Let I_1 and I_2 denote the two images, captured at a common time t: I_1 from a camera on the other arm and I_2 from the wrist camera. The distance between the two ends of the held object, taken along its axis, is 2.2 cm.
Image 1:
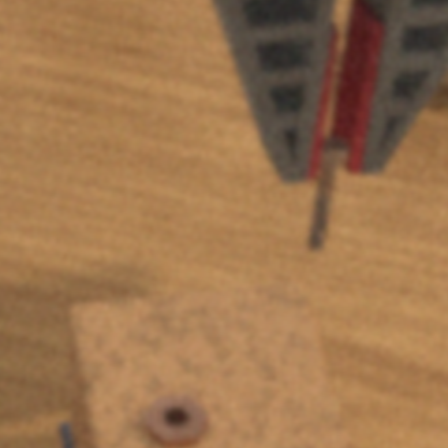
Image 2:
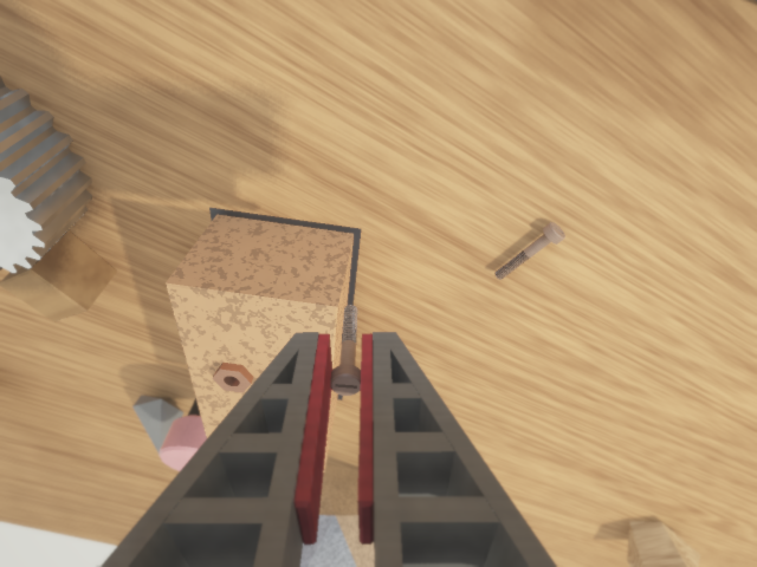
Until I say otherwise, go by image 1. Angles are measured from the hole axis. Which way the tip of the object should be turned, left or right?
It should be turned to the right.
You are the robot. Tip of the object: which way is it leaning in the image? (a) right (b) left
b
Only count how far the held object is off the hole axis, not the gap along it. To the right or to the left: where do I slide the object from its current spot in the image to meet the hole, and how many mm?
To the left, 21.1 mm
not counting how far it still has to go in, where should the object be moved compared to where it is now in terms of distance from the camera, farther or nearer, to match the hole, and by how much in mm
nearer, 39.8 mm
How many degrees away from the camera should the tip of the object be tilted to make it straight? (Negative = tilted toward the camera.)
5.4°
